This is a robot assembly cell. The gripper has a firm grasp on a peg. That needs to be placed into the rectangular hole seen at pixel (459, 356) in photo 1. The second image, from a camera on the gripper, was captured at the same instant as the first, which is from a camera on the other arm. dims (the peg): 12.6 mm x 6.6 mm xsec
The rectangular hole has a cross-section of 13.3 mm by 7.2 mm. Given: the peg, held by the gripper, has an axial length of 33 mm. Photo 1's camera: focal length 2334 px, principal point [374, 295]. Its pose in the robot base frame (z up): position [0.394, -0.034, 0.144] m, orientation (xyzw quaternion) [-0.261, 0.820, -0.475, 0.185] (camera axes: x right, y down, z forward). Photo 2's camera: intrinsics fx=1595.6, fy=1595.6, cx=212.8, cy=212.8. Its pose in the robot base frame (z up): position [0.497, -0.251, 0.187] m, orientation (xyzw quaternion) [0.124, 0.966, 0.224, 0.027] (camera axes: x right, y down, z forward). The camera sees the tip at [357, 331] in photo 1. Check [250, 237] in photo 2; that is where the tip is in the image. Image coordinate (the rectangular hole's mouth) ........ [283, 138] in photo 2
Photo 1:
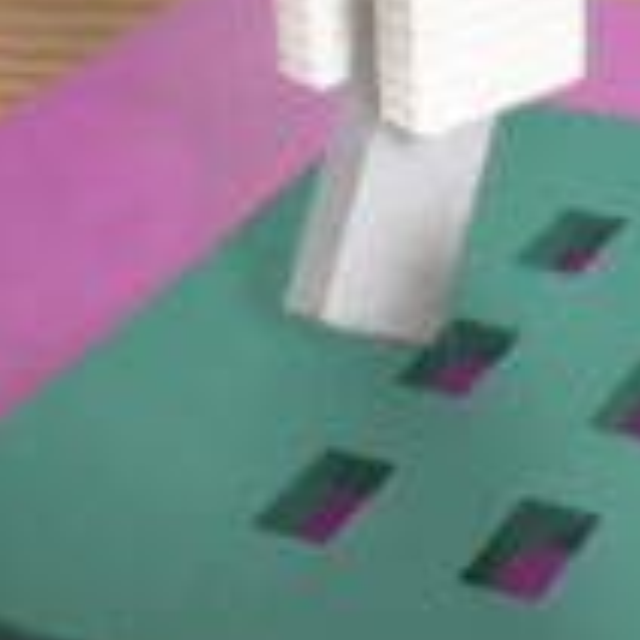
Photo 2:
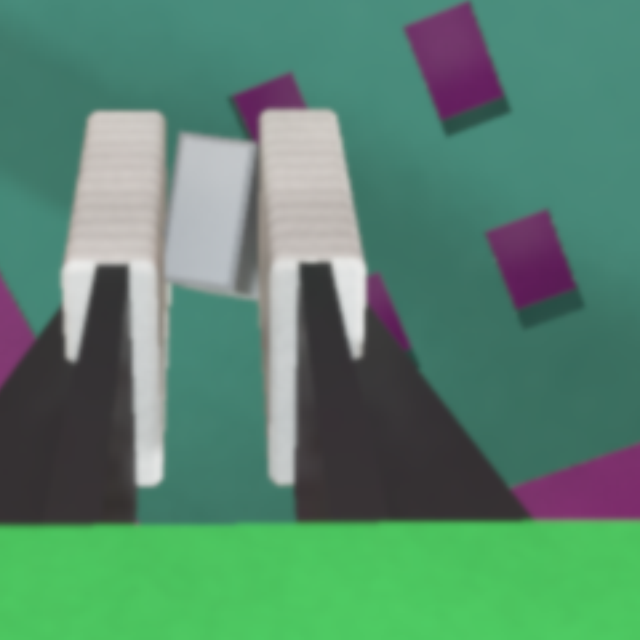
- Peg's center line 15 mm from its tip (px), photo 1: [400, 172]
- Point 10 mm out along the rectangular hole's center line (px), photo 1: [455, 262]
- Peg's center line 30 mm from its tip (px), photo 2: [210, 213]
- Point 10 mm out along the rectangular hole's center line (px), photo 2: [287, 179]
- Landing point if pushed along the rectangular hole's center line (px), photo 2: [249, 216]
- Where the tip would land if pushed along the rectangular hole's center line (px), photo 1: [360, 377]

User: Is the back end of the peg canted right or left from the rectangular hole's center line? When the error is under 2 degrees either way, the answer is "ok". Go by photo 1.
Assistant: Right

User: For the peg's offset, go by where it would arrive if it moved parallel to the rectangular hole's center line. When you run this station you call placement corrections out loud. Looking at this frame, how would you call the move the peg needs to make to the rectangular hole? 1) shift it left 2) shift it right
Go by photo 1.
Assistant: 2

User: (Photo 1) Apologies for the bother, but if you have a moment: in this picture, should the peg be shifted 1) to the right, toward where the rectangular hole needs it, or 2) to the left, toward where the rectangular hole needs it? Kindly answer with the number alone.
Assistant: 1

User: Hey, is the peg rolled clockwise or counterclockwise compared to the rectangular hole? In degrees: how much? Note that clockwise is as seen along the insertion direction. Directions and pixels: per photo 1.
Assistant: Clockwise, 30 degrees

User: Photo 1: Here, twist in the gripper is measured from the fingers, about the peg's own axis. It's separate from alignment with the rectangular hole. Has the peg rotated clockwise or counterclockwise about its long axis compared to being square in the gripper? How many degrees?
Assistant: Clockwise, 10 degrees

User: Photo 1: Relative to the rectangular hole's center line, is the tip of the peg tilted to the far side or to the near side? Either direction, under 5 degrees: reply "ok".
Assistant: Near side

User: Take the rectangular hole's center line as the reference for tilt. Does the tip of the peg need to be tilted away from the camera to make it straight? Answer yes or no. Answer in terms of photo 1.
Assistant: yes

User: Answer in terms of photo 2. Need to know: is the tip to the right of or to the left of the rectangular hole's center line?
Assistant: Left

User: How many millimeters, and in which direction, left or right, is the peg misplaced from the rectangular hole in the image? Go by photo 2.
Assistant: 4 mm, left
